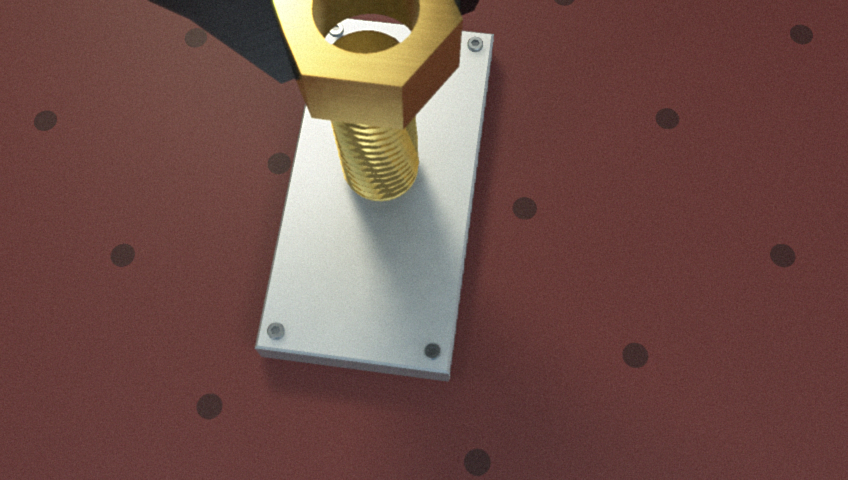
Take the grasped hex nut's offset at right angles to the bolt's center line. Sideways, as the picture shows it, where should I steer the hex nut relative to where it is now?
Further left
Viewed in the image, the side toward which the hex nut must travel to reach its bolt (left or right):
Left
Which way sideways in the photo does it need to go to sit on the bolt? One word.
left
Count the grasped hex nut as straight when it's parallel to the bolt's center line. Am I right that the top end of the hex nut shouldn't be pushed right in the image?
Yes
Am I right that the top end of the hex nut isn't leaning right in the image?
No
